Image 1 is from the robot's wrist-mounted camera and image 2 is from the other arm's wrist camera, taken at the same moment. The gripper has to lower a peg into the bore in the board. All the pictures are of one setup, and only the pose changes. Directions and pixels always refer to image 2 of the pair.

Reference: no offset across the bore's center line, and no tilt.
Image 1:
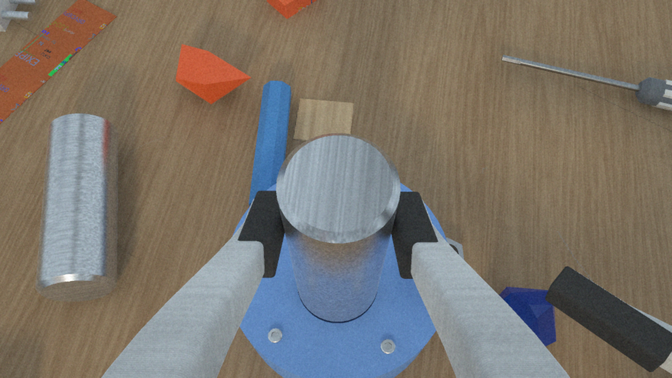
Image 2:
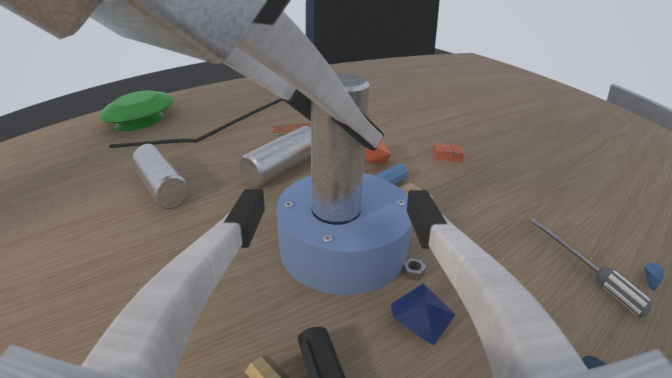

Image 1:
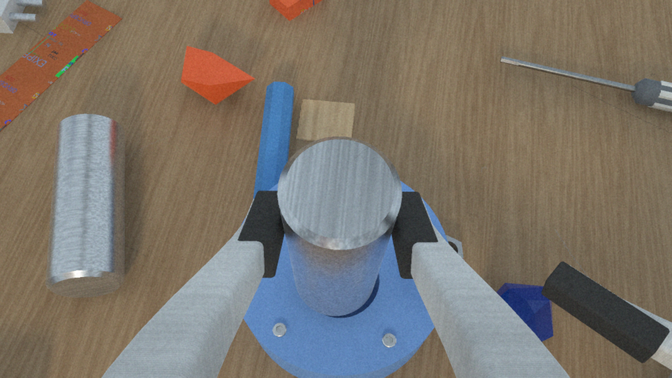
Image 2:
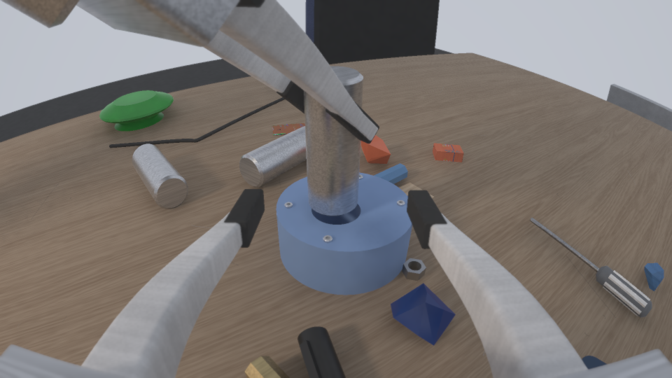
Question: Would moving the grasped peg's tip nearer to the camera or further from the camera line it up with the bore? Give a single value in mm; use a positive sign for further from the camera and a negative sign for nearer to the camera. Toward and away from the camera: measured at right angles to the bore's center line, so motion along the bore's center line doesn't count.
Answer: -0.9
